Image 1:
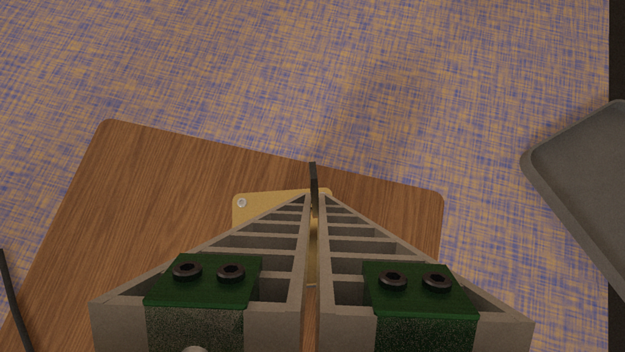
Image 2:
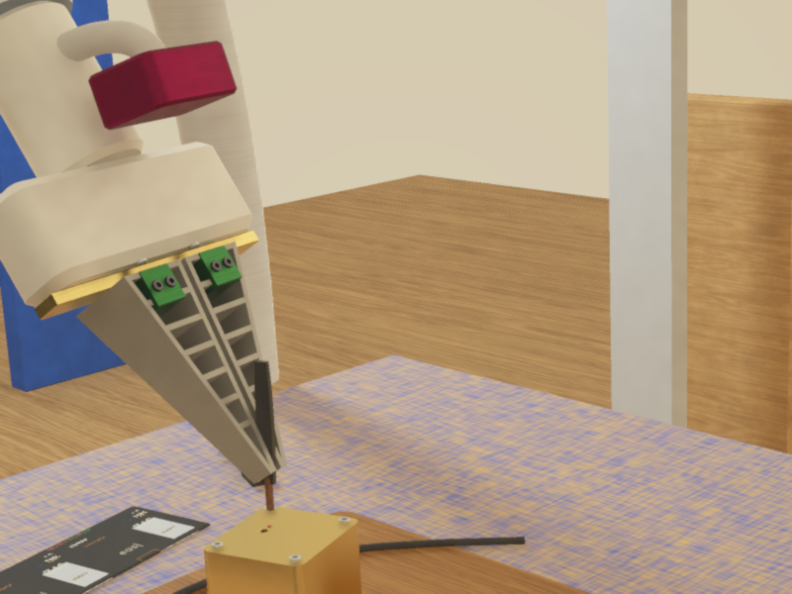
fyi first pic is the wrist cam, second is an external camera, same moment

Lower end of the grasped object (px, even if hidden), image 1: (315, 215)
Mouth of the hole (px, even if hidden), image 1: (284, 254)
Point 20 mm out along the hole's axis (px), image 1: (280, 250)
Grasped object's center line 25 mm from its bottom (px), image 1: (314, 203)
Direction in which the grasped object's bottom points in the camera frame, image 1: [0.02, 0.32, 0.95]
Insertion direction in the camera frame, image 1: [0.00, 0.32, 0.95]
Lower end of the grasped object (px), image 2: (270, 509)
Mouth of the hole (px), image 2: (263, 530)
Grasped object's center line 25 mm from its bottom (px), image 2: (267, 454)
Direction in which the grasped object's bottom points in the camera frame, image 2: [0.04, 0.97, 0.23]
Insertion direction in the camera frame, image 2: [0.05, 0.97, 0.25]
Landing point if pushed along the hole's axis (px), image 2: (273, 550)
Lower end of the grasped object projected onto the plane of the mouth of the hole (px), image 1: (314, 223)
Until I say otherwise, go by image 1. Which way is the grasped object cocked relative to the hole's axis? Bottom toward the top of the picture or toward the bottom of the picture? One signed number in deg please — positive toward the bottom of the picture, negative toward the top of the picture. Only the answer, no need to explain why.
0
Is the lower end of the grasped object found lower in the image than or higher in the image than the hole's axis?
Higher
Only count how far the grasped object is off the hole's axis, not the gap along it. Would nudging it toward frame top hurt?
Yes
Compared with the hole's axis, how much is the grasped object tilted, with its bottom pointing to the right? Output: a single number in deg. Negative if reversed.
1
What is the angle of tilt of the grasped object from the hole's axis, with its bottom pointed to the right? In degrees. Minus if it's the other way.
1
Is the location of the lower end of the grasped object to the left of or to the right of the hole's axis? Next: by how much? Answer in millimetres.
16.1 mm right
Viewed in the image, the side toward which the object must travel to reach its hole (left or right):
Left
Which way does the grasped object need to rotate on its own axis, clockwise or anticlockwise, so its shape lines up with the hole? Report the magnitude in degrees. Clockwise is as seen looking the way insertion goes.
Unclear from this view: somewhere between 7 degrees clockwise and 28 degrees anticlockwise. I'd look again from closer, or from another side.
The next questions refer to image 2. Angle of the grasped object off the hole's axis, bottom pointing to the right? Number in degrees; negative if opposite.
-1
